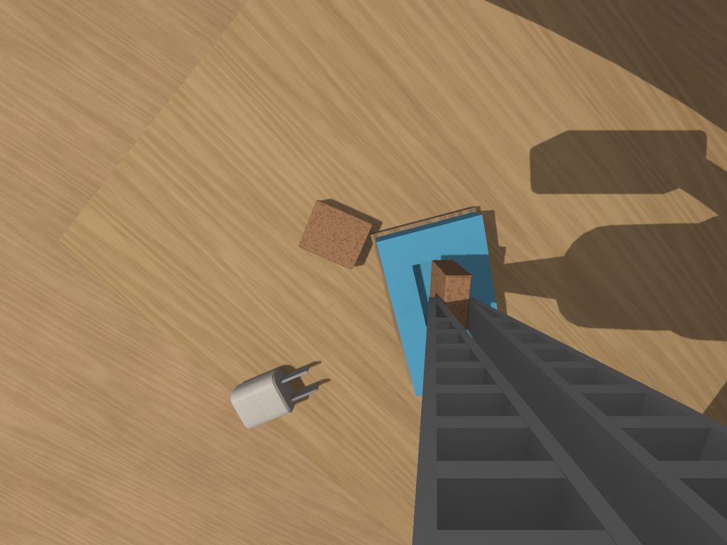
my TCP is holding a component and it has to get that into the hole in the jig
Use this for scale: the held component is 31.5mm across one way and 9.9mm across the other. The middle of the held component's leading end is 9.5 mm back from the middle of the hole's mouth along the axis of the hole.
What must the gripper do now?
Roll the component 14.8° counterclockwise, as seen from its rear end. Move the component 2 mm left and 5 mm down in the image. Then push it straight in.
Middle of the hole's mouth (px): (431, 294)
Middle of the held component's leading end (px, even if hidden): (439, 291)
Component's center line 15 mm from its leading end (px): (448, 303)
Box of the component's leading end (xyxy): [429, 261, 451, 320]
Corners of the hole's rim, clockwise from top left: (412, 265), (437, 259), (450, 321), (426, 326)
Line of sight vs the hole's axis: 23.0°
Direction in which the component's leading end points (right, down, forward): [0.00, -0.27, 0.96]
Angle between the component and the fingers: 0.0°
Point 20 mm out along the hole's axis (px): (441, 308)
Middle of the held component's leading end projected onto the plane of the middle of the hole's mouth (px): (435, 285)
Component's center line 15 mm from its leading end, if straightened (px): (448, 303)
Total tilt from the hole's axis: 0.0°
